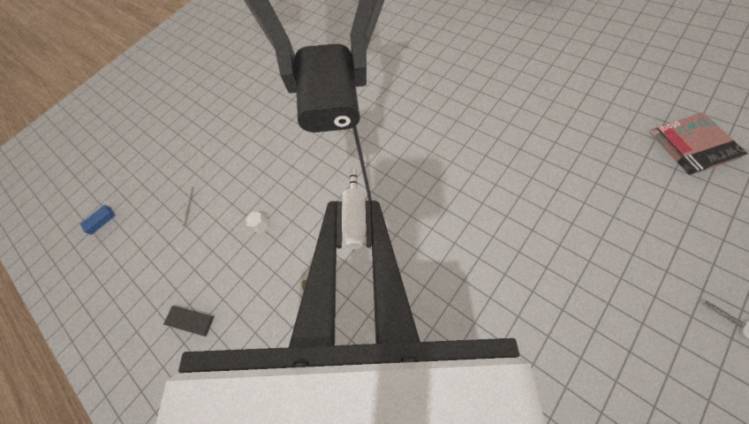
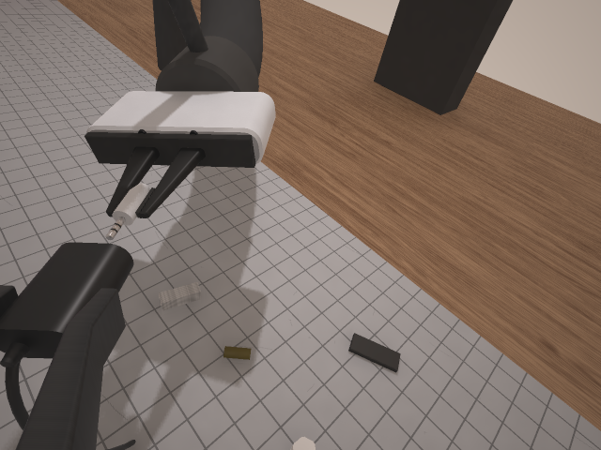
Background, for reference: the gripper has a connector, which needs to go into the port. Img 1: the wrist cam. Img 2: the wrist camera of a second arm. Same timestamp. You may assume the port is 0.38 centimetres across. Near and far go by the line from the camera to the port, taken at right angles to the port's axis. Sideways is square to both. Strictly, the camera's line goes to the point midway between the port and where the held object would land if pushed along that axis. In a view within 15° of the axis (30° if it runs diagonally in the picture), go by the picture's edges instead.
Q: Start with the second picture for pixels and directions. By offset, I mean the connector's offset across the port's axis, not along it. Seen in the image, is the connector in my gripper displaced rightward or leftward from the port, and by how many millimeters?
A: Rightward, 3.1 mm

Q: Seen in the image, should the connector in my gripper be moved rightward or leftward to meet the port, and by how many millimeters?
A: Leftward, 3.1 mm

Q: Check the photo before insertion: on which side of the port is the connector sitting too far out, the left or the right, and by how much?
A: The right, 3.1 mm

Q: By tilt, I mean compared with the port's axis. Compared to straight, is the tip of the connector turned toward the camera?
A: No

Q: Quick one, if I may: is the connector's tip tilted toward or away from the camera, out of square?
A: Away

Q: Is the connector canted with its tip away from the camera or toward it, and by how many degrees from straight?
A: Tip away from the camera, 8°

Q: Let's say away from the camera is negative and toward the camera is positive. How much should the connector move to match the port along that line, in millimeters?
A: +7.5 mm

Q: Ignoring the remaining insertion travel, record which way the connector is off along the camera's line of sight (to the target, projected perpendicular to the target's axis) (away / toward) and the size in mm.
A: Away, 7.5 mm
